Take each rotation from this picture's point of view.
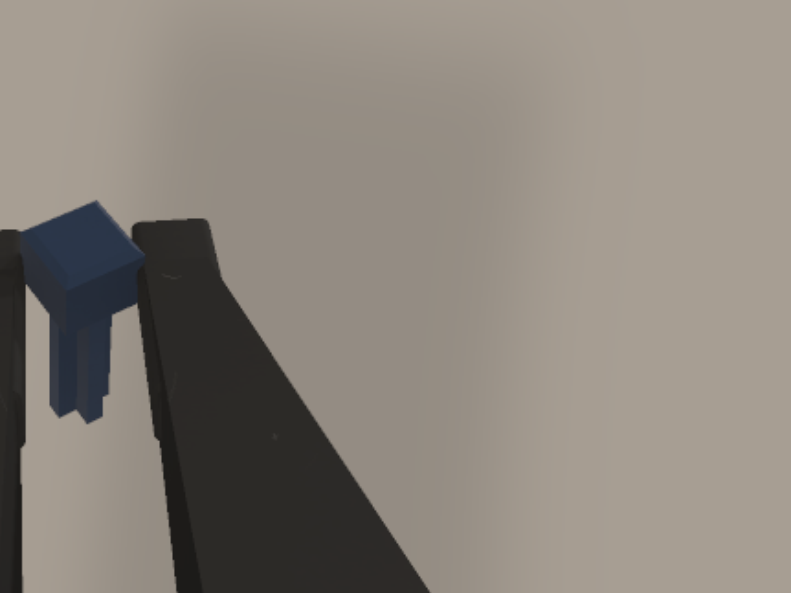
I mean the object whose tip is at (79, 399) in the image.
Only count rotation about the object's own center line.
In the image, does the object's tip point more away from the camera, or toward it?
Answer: Away
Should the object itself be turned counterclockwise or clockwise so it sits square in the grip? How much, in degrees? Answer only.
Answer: 29° clockwise
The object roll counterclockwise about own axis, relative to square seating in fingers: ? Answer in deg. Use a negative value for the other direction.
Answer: 29
